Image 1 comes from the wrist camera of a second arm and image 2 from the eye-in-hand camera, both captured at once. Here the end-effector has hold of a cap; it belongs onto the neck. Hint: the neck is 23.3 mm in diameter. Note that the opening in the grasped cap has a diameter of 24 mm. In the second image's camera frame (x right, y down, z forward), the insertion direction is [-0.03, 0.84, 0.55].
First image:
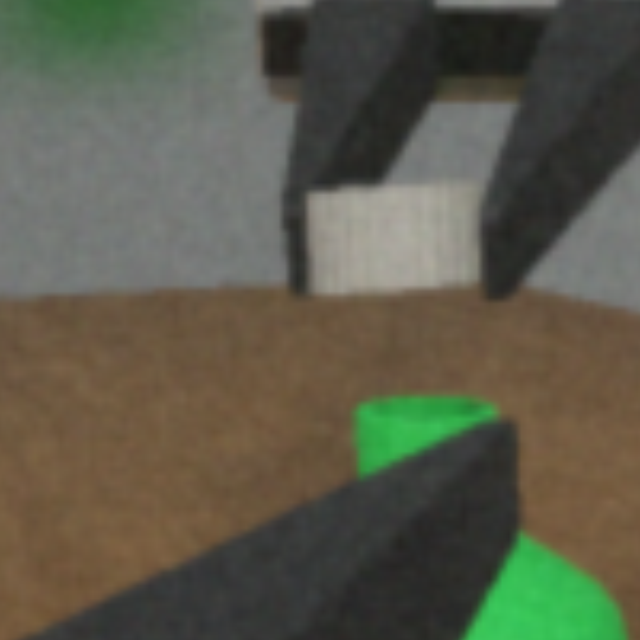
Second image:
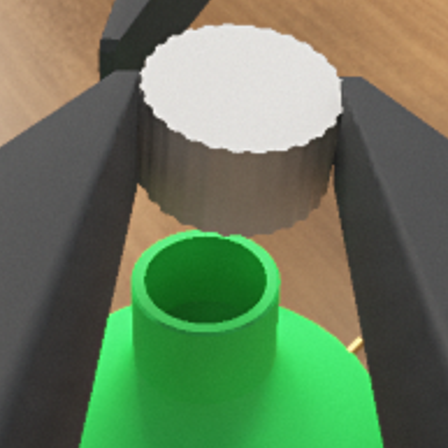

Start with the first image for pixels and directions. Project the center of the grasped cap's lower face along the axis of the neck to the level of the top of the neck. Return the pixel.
(400, 410)

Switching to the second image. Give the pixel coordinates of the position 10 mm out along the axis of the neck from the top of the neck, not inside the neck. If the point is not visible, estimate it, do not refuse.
(206, 229)

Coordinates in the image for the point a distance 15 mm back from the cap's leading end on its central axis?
(242, 87)

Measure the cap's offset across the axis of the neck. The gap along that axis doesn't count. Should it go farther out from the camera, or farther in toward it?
Farther in toward the camera, 2.7 mm.

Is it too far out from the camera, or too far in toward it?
Too far out from the camera, 2.7 mm.

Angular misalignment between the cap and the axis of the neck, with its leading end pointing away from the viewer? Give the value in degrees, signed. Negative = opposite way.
3

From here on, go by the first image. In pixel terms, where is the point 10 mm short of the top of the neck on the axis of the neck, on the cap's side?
(425, 347)

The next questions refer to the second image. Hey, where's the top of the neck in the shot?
(205, 278)

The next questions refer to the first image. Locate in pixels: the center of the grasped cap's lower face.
(399, 286)

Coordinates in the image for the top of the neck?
(426, 408)

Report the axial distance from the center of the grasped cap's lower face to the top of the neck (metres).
0.0201 m

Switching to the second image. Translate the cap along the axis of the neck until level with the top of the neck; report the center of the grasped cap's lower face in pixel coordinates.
(229, 266)

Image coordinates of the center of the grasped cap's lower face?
(232, 166)

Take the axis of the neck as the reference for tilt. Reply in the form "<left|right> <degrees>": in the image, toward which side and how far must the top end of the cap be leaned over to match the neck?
left 4

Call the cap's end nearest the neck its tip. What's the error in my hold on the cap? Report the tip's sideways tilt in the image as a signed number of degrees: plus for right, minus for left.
-4°

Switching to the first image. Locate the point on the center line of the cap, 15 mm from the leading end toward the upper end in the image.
(394, 192)

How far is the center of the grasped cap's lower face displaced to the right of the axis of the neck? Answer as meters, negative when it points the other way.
-0.0041

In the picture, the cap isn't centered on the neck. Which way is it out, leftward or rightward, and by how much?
Leftward, 4.1 mm
